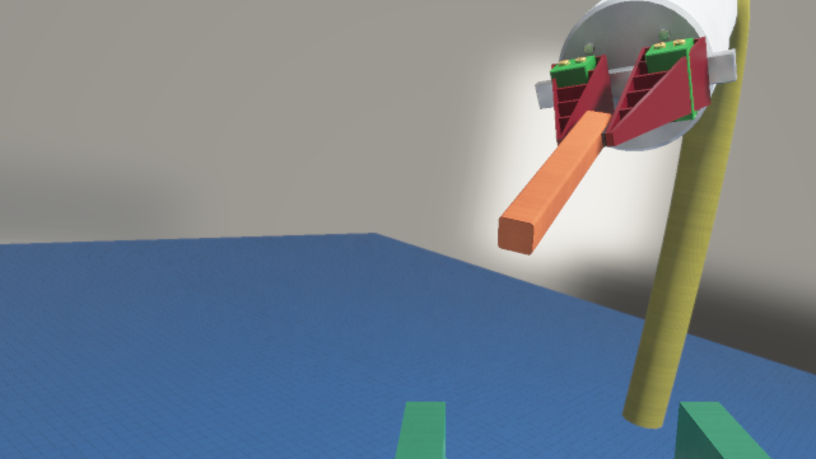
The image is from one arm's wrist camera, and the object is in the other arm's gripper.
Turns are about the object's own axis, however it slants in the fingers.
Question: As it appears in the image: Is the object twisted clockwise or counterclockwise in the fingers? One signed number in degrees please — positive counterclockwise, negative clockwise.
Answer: -17
